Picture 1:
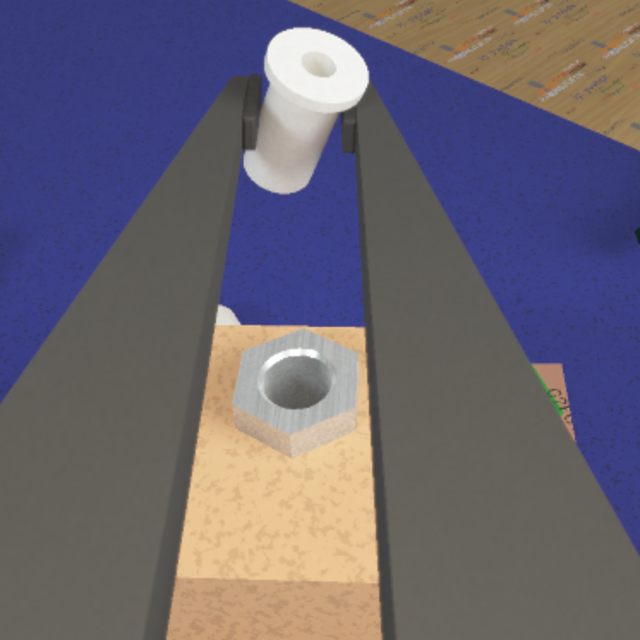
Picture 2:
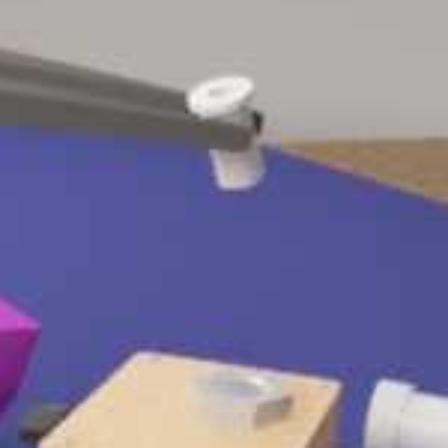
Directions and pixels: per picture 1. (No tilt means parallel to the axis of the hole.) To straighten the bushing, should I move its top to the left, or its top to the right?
Top to the left
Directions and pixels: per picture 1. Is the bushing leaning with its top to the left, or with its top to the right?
Top to the right
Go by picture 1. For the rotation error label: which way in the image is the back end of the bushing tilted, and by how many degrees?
Right, 17.9°
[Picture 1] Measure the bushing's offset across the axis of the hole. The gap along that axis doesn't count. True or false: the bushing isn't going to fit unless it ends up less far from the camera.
False
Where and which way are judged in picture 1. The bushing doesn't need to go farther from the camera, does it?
Yes, it does.
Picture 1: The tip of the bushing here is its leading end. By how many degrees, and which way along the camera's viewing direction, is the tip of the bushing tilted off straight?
15.0° away from the camera
